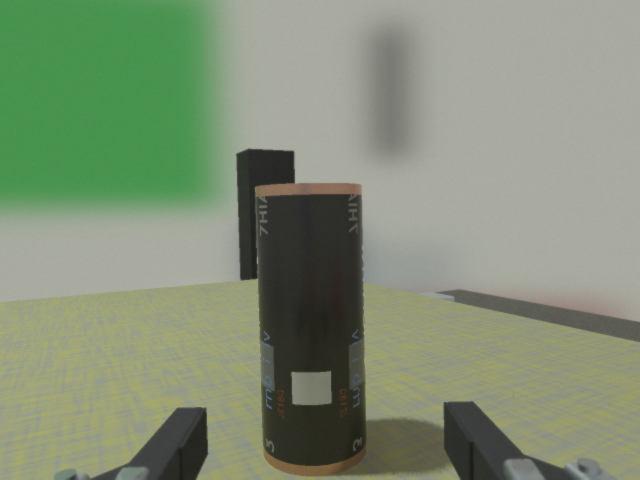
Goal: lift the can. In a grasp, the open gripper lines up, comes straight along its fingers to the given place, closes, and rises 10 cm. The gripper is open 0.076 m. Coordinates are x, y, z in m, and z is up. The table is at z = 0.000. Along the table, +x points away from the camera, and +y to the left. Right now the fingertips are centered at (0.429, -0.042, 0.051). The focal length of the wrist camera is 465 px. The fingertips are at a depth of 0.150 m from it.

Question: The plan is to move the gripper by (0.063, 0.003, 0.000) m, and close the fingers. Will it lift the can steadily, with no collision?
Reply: No

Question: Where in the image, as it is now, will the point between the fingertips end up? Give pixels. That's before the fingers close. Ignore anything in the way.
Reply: (316, 364)

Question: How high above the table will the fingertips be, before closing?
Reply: 0.052 m

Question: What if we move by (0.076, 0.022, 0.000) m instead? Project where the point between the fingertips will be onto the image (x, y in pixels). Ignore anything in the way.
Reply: (277, 357)

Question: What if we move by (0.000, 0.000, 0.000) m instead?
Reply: (327, 427)

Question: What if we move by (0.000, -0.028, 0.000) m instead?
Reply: (410, 426)
